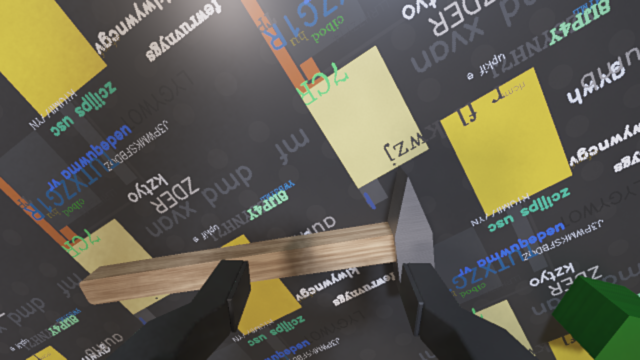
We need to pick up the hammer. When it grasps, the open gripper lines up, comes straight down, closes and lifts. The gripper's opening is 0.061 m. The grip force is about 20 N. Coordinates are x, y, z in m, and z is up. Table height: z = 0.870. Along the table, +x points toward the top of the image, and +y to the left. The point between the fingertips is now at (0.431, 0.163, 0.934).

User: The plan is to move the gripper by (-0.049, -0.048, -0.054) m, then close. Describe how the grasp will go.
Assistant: It's held firmly, and lifts cleanly.
